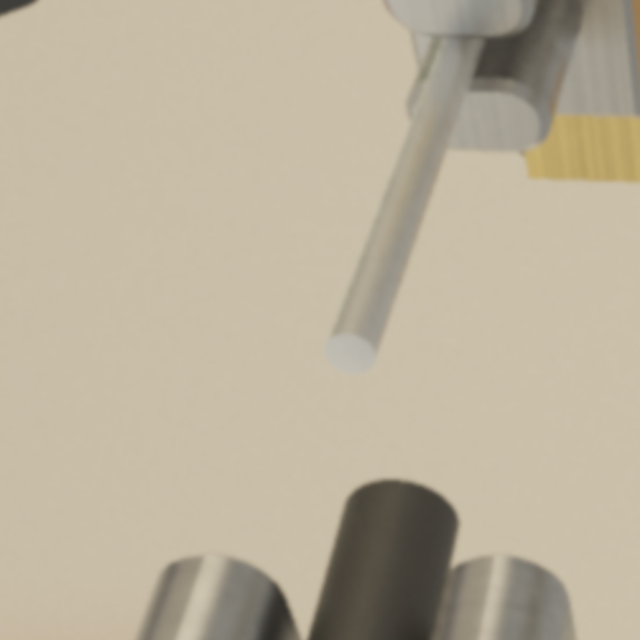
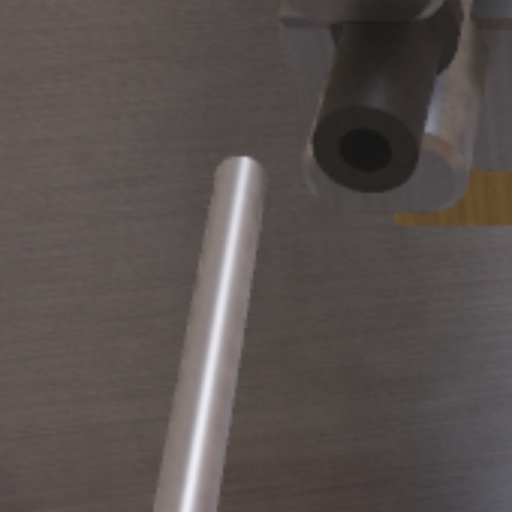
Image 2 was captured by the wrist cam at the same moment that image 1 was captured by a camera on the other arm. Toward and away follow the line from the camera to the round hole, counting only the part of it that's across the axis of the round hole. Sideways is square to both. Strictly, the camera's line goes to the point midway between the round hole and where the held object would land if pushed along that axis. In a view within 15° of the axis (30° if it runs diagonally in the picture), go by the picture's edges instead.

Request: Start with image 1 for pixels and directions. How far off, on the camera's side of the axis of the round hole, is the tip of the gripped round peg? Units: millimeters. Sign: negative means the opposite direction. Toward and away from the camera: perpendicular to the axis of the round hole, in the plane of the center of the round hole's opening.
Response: 6.1
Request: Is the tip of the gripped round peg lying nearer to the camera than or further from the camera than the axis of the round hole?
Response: nearer
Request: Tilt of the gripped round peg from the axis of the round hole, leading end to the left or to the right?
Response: left
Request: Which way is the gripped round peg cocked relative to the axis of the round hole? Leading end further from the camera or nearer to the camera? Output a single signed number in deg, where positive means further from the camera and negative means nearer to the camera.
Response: -5
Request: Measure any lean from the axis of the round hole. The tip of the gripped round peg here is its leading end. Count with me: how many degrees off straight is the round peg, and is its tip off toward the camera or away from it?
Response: 5 degrees, toward the camera.
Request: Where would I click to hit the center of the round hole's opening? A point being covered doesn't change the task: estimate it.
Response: [401, 517]
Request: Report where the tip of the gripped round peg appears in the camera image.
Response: [350, 353]
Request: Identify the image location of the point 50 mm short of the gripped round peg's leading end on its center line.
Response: [453, 68]
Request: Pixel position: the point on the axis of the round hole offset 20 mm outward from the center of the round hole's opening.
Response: [441, 356]
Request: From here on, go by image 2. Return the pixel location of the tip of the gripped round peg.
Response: [241, 177]
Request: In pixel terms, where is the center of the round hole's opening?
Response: [365, 150]
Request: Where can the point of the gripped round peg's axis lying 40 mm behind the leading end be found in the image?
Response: [186, 503]
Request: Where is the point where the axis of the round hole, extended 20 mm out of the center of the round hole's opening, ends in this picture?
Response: [331, 285]
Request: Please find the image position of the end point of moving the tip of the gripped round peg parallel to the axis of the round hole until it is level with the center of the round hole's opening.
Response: [265, 104]
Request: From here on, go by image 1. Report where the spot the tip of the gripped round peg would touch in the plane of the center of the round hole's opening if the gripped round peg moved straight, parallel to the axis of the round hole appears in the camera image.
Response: [321, 449]
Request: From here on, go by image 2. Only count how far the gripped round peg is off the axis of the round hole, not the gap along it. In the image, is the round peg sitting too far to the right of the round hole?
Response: No
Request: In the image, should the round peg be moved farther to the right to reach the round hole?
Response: Yes
